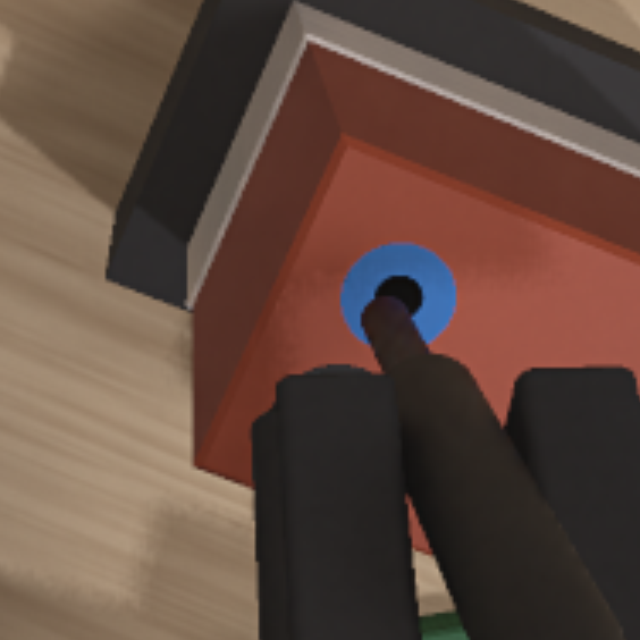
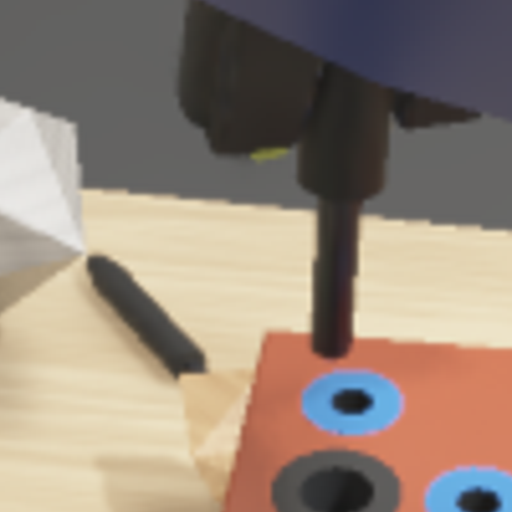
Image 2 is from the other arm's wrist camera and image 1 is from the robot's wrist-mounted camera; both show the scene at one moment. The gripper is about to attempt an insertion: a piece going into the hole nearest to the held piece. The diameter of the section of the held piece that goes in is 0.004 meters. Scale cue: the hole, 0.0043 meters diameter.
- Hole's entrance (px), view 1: (398, 298)
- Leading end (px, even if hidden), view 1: (383, 316)
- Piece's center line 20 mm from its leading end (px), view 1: (432, 413)
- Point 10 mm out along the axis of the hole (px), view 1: (413, 338)
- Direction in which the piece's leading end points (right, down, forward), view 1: [-0.07, -0.32, 0.94]
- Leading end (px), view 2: (330, 351)
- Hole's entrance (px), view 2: (352, 402)
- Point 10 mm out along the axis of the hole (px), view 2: (351, 315)
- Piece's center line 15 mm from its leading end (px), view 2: (339, 209)
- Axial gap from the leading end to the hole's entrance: 6.0 mm
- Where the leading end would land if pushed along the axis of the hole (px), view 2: (331, 402)
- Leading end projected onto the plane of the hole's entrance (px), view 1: (375, 292)
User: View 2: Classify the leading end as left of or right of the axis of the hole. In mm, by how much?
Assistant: 2.0 mm left
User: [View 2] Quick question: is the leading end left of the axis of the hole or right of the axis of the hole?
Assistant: Left
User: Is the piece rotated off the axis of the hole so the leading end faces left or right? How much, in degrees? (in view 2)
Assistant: 3.8° left
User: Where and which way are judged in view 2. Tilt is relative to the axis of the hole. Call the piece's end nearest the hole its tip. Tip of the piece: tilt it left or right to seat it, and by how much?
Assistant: Right by 3.8°
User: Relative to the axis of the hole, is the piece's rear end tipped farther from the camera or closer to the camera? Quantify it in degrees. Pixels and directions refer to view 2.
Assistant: 0.4° farther
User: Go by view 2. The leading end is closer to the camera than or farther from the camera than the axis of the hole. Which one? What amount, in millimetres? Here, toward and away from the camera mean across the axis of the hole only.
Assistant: 0.1 mm closer
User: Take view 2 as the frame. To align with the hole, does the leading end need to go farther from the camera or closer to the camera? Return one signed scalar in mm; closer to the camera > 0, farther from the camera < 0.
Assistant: -0.1
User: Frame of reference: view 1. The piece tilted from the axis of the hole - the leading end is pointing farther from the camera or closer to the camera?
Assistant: Closer
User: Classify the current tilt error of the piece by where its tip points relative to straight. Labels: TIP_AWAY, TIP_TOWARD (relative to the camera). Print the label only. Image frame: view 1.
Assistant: TIP_TOWARD
